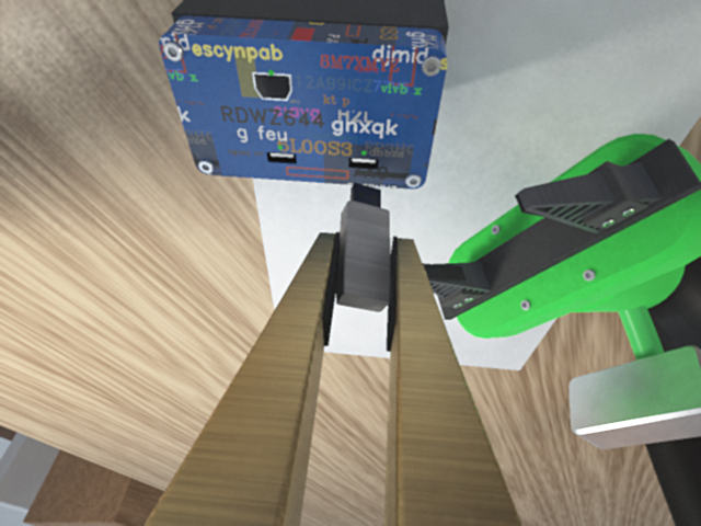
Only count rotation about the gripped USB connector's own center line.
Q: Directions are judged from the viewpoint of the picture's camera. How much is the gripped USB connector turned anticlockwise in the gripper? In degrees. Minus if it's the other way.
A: -19.3
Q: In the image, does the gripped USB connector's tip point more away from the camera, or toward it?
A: Away
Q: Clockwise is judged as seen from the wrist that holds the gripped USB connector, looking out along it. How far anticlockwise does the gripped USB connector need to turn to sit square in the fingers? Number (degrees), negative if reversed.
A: +19.3
